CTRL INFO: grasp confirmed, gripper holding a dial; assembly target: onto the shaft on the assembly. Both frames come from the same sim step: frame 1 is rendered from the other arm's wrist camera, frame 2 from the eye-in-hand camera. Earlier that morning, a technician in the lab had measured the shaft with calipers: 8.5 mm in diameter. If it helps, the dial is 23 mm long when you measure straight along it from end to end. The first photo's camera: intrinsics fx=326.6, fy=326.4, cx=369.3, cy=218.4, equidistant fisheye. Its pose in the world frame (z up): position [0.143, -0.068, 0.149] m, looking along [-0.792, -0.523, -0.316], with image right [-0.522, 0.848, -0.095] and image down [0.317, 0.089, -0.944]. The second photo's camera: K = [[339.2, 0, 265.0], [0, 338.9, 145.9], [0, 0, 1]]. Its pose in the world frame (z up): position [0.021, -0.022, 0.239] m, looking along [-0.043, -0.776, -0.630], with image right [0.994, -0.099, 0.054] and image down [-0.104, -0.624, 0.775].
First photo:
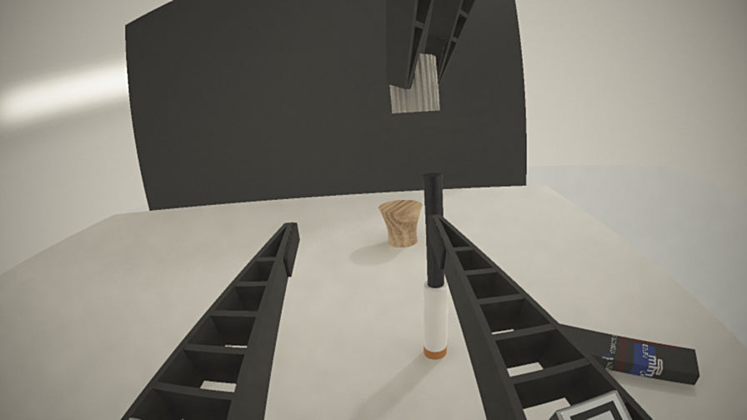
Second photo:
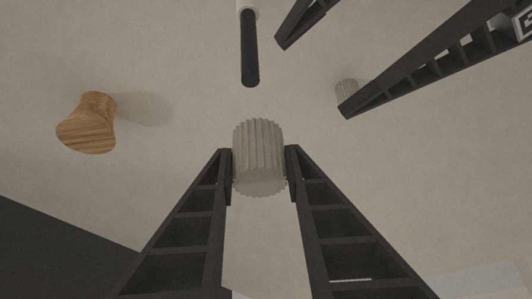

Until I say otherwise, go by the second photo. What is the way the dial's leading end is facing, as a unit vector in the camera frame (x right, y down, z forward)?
[-0.05, -0.77, 0.63]
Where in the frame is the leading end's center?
[257, 134]
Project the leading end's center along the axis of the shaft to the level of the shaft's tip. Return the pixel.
[255, 88]
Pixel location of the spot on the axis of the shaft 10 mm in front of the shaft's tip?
[251, 95]
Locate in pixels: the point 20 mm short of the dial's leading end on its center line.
[259, 175]
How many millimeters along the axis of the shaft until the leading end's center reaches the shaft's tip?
27.9 mm
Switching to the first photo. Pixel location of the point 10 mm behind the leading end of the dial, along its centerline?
[414, 88]
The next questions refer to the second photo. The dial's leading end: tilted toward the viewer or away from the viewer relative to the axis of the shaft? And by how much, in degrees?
0°
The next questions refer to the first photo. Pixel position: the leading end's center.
[416, 111]
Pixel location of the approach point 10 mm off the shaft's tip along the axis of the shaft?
[431, 152]
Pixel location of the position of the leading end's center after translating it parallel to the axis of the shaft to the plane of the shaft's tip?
[420, 175]
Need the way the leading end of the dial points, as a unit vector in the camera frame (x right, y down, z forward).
[0.09, 0.94, 0.31]
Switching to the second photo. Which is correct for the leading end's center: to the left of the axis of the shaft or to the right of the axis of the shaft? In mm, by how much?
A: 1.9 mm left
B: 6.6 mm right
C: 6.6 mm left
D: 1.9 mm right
D
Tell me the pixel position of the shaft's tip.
[250, 80]
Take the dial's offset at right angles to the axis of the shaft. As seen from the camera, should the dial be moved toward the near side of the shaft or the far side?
near
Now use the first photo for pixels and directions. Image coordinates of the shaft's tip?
[432, 174]
